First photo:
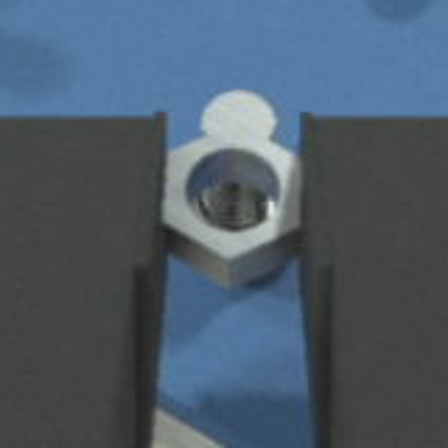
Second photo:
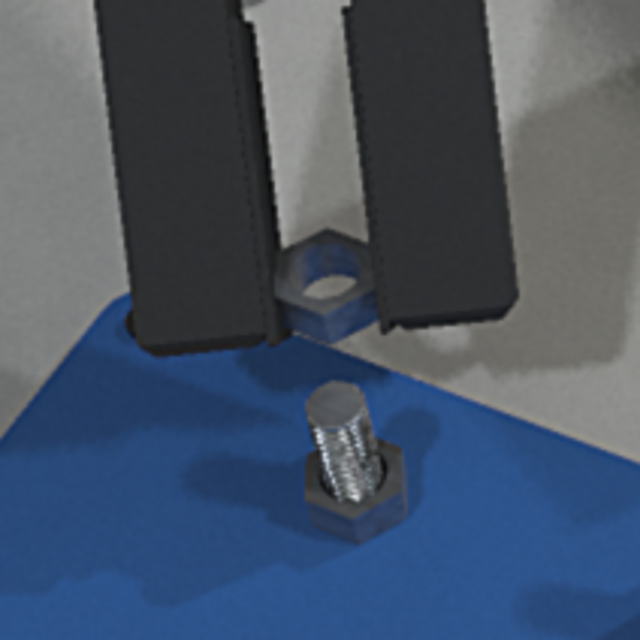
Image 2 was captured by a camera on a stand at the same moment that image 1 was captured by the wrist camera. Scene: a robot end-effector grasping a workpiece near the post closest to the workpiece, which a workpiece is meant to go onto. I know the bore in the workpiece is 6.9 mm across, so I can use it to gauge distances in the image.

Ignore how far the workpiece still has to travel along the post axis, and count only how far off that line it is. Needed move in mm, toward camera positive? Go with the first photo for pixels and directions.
-10.4 mm

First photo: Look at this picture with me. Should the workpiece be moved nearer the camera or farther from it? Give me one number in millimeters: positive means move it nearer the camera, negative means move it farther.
-10.4 mm

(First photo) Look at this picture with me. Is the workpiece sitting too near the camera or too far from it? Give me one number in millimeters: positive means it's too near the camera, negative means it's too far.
+10.4 mm
